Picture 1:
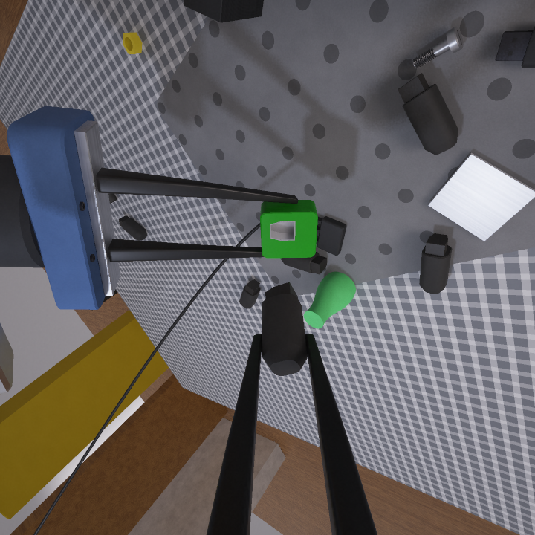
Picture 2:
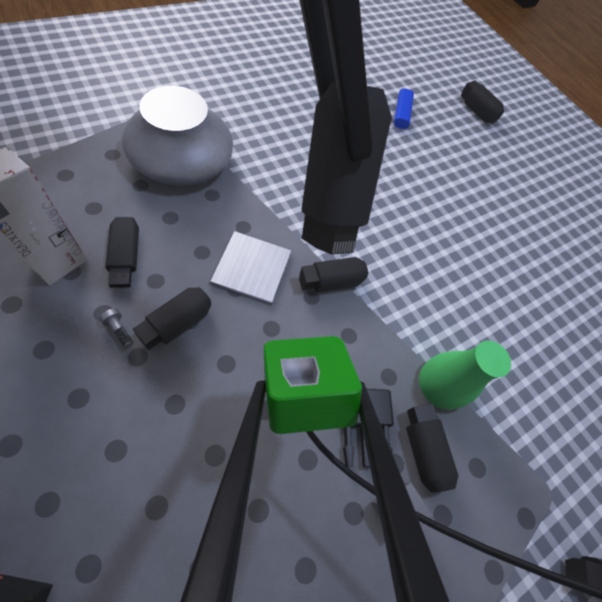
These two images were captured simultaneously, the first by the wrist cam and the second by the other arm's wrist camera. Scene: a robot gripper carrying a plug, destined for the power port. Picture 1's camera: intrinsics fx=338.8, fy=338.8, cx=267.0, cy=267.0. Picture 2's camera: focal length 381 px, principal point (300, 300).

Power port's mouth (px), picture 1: (282, 231)
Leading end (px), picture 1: (281, 292)
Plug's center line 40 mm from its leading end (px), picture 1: (284, 358)
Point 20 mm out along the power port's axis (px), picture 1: (283, 248)
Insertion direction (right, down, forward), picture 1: [0.02, -0.59, 0.81]
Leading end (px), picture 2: (329, 245)
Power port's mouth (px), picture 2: (300, 371)
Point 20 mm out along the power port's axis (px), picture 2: (302, 327)
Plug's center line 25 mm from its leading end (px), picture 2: (343, 163)
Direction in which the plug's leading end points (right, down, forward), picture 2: [-0.14, 0.88, 0.45]
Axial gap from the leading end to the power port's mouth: 52.0 mm
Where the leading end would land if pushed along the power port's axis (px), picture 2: (321, 372)
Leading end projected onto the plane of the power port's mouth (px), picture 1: (279, 241)

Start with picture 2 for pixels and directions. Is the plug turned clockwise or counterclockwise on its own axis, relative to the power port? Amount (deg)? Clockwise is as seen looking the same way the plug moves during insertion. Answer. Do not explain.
Counterclockwise, 22°

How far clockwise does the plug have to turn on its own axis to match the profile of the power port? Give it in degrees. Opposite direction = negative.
22

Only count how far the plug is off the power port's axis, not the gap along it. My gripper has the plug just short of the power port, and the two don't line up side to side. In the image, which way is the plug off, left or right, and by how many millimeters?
Right, 7.9 mm

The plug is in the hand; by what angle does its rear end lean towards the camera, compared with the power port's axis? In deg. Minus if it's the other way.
-3

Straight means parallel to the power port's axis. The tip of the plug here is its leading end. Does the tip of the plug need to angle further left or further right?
Further right
